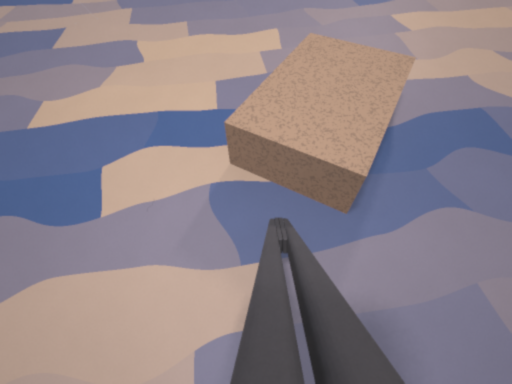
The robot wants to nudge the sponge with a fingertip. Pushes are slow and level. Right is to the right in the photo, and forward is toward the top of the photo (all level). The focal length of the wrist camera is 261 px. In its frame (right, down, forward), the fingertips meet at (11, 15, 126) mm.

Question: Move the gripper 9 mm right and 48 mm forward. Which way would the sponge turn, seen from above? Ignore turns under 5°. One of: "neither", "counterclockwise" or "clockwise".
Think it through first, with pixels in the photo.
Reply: The push goes from (278, 223) to (290, 150).
In the photo, it goes mostly up.
The center of mass is at (325, 108). Projected to the push's height, it's at (322, 123).
The push's line passes left of the center of mass.
Pushing up, left of the center of mass, turns it clockwise.
Answer: clockwise

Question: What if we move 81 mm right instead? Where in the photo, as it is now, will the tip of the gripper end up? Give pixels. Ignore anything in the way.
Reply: (447, 222)

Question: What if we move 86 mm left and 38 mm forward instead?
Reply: (123, 165)

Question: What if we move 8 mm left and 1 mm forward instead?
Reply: (261, 222)

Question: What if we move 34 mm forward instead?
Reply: (275, 169)

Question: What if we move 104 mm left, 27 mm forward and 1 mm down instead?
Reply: (85, 181)
